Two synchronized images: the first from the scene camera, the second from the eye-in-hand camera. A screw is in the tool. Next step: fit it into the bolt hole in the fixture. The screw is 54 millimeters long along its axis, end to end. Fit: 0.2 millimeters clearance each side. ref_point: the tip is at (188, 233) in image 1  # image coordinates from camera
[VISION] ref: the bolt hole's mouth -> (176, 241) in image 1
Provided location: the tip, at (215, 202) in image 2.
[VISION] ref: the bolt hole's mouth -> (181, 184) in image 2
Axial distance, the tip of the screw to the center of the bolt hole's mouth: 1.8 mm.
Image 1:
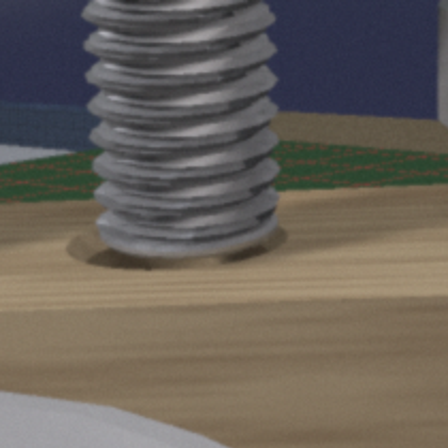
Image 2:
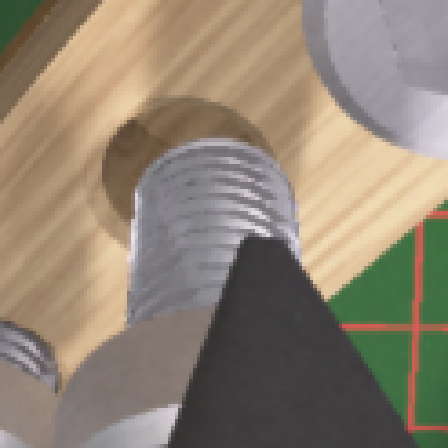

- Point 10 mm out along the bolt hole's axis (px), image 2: (175, 228)
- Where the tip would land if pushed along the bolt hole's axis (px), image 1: (189, 249)
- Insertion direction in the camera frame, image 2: [0.07, -0.68, 0.73]
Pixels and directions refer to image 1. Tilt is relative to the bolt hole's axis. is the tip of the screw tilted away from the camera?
yes
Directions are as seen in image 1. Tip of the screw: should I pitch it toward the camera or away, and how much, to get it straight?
Toward, 4°
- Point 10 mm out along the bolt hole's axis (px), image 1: (171, 150)
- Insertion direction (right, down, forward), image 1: [0.07, 0.93, 0.37]
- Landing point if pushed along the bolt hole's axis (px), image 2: (216, 194)
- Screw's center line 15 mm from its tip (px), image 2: (216, 276)
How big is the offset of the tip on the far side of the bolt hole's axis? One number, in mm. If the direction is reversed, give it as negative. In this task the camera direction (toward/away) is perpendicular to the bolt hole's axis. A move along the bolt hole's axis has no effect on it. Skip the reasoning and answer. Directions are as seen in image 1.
-4.3
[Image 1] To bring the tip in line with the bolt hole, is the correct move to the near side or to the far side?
Far side
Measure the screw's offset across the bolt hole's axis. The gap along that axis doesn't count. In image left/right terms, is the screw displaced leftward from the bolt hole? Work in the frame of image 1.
No
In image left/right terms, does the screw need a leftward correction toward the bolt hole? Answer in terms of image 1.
Yes
